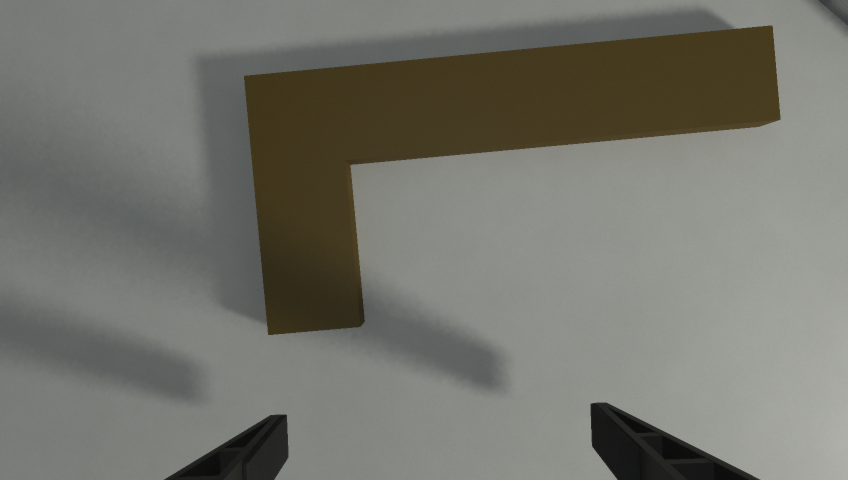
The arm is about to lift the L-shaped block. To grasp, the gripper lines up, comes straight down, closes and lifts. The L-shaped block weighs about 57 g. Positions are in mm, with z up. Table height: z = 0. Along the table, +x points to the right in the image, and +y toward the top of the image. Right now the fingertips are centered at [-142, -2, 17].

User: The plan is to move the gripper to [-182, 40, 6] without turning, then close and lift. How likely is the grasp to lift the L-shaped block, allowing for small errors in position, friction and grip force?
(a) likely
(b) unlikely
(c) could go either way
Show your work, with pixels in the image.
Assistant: Open fingertips: [170, 287] and [451, 276]
Their height above the table: 6 mm
Way in: clear.
The fingers overlap it by 4 mm from their tips.
Width at the pads: 28 mm
Once gripped, the pads press on it head-on.
Weight: about 57 g
Center of mass: [460, 137], 66 mm horizontally from the middle of where it's gripped
The pads can hold that.
Answer: a

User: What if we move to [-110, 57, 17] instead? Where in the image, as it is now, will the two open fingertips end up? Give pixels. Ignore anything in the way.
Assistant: [393, 236] and [699, 223]

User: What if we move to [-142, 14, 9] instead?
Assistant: [295, 371] and [582, 361]
